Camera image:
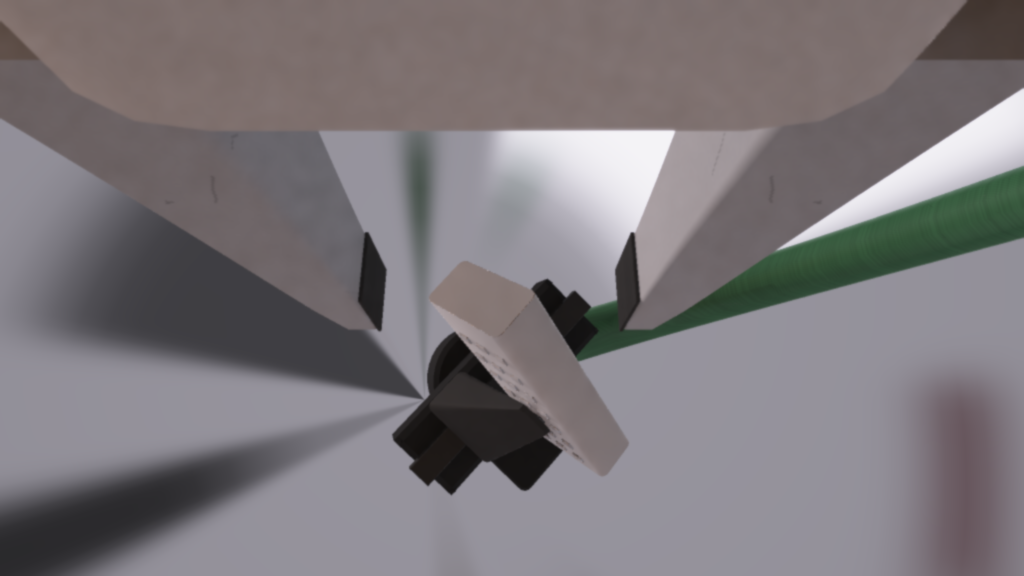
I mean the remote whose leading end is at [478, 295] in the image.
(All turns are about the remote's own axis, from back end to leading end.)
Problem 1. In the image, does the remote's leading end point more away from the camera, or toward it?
Toward
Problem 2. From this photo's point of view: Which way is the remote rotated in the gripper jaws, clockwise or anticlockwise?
Anticlockwise
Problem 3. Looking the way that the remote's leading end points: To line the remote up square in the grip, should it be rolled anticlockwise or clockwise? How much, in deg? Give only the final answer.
Anticlockwise, 4 degrees
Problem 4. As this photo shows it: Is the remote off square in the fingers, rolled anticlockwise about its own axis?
Yes
